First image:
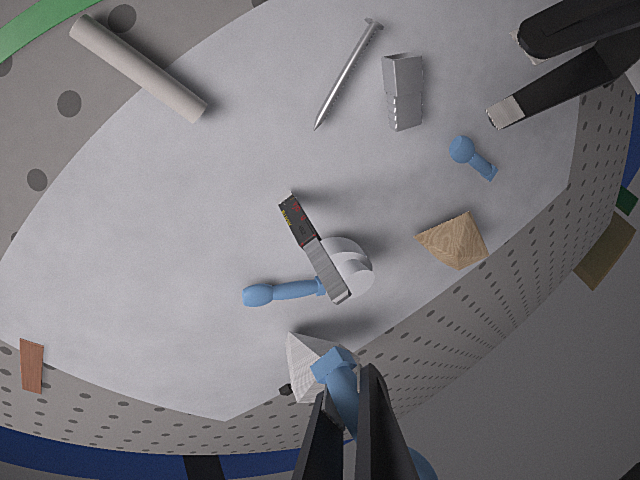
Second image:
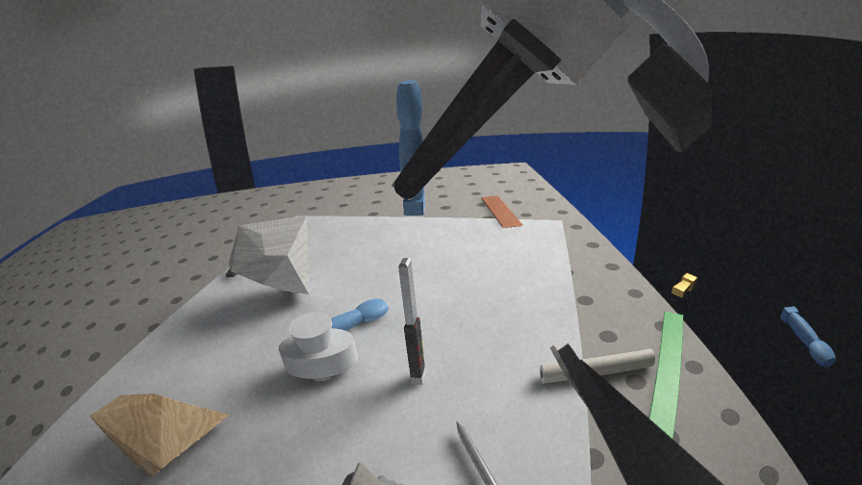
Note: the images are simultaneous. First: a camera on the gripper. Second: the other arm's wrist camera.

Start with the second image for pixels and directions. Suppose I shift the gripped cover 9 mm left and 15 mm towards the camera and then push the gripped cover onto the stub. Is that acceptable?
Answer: No. Swing the gripped cover's rear end 2° left and 5° away from the camera, pivoting on its leading end. Roll it 7° clockwise, as seen from its rear end. Then make that move, and slide it straight on.
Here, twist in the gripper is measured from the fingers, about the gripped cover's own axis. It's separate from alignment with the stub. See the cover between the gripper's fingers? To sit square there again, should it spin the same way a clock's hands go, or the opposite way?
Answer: It should spin the same way as a clock's hands, by 4°.
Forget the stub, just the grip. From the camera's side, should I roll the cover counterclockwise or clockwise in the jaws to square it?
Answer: clockwise
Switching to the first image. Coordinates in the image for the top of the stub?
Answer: (343, 299)
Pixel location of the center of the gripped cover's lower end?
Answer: (329, 358)
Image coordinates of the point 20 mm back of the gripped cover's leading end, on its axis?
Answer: (350, 397)
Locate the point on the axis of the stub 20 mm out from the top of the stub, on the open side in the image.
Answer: (362, 333)
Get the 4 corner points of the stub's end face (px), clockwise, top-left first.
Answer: (336, 302), (347, 294), (350, 296), (338, 304)
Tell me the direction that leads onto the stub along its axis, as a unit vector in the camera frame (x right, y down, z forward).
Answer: [-0.37, -0.61, 0.70]
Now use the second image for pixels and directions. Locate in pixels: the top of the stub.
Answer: (404, 260)
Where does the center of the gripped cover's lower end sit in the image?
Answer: (414, 210)
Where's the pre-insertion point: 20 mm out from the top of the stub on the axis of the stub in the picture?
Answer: (400, 227)
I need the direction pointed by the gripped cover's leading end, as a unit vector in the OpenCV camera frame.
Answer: [0.04, 0.87, 0.49]
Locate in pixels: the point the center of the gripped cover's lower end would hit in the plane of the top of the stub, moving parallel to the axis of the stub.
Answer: (418, 247)
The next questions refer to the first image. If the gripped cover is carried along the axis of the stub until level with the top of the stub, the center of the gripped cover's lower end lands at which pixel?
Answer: (309, 316)
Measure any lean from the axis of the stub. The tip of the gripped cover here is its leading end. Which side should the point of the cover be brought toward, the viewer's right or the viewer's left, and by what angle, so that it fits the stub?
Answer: The viewer's right, 3°
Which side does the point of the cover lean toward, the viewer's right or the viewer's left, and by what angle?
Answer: The viewer's left, 3°
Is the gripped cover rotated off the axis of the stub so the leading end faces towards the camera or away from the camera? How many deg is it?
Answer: away, 4°
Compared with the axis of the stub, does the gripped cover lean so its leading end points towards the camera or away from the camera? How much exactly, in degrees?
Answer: away, 4°
